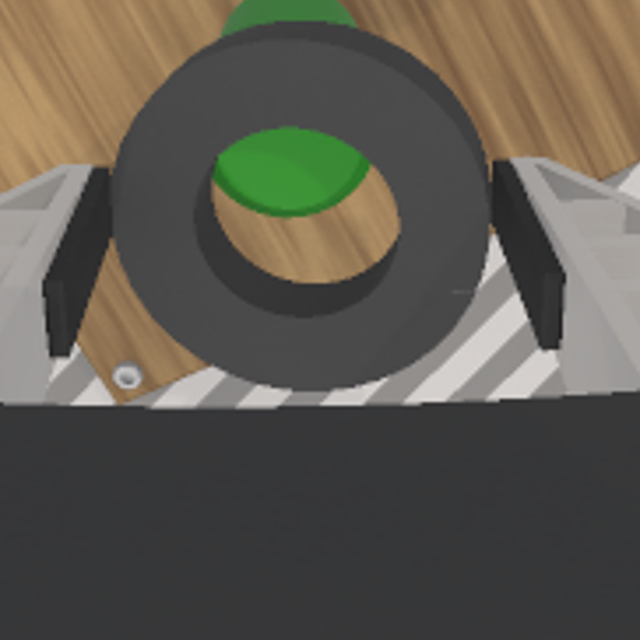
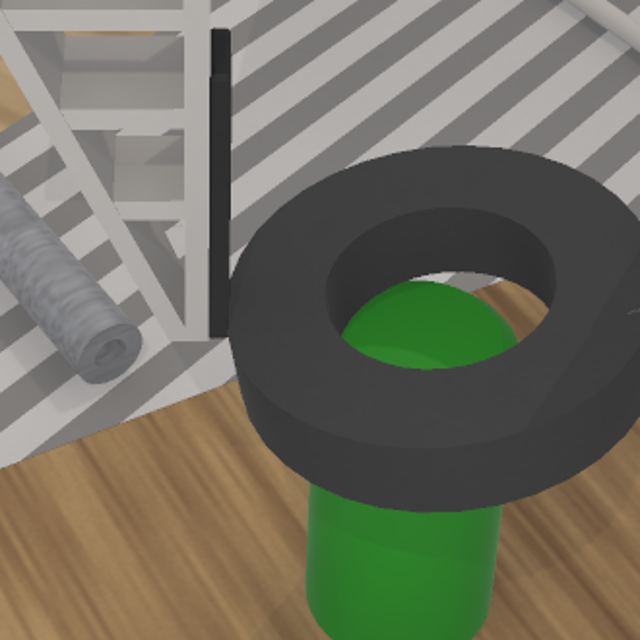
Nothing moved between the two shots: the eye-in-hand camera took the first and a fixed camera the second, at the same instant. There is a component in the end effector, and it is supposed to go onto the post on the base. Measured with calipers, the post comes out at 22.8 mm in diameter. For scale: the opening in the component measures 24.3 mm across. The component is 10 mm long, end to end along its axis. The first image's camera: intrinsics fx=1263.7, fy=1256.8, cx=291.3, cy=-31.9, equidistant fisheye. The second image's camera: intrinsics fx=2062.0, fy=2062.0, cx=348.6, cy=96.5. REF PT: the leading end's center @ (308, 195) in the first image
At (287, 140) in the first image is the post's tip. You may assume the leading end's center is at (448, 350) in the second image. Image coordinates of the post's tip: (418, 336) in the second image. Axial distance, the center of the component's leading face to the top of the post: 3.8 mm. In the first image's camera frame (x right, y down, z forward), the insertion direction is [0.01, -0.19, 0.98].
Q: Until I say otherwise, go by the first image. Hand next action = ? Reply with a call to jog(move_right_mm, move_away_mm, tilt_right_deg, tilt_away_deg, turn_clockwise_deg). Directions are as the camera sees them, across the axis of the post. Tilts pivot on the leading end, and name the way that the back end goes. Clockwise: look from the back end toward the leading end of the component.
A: jog(-2.6, -6.0, 9, -1, 0)
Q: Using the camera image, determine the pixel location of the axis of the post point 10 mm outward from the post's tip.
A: (286, 167)
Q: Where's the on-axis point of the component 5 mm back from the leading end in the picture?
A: (301, 211)
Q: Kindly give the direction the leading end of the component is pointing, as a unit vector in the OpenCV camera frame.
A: [0.17, -0.20, 0.97]
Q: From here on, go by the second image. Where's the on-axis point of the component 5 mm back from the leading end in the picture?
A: (444, 316)
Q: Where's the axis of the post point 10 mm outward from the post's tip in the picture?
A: (424, 268)
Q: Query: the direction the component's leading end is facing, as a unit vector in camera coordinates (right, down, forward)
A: [0.12, 0.78, 0.61]
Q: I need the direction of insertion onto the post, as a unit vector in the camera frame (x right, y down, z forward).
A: [-0.04, 0.80, 0.60]
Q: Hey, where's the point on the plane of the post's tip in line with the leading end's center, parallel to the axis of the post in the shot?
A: (446, 375)
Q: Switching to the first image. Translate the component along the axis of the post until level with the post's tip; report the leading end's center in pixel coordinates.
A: (308, 185)
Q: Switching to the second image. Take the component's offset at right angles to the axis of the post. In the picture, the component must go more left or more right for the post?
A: More left
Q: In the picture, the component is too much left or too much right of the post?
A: Too much right
